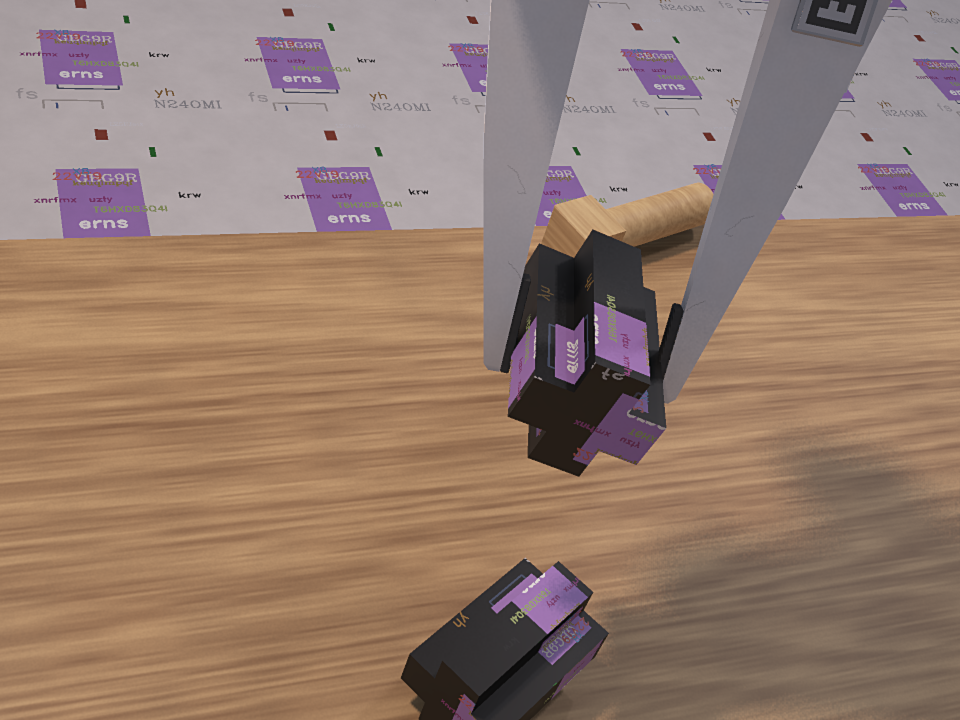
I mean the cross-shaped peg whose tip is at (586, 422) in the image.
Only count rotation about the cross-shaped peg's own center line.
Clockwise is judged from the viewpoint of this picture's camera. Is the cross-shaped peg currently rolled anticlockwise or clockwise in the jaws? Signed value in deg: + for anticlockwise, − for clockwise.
-13

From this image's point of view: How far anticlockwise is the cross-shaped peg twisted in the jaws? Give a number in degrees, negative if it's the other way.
-13
